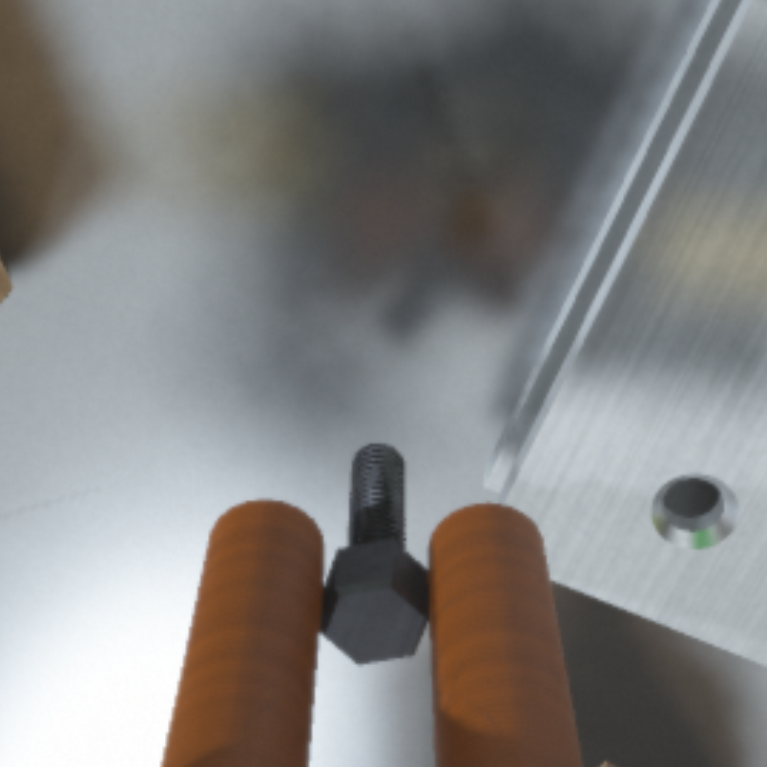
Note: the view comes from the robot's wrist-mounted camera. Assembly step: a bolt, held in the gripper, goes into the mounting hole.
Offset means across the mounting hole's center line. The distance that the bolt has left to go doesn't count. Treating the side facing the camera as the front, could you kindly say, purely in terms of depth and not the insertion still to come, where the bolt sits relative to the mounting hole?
In front of it

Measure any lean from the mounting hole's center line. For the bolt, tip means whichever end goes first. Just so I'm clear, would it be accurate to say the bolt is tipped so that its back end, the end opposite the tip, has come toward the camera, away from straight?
No

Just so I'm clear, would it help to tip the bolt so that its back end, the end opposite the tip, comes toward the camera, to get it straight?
Yes

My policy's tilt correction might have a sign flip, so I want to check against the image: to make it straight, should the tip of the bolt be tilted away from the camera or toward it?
The tip should be tilted away from the camera.

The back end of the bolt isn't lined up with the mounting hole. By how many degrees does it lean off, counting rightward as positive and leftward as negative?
+6°

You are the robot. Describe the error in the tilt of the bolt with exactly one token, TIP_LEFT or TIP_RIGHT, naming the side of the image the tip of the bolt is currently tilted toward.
TIP_LEFT

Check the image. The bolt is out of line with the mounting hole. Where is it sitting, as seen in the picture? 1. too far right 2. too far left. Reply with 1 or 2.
2

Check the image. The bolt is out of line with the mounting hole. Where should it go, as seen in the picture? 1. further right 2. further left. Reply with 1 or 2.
1
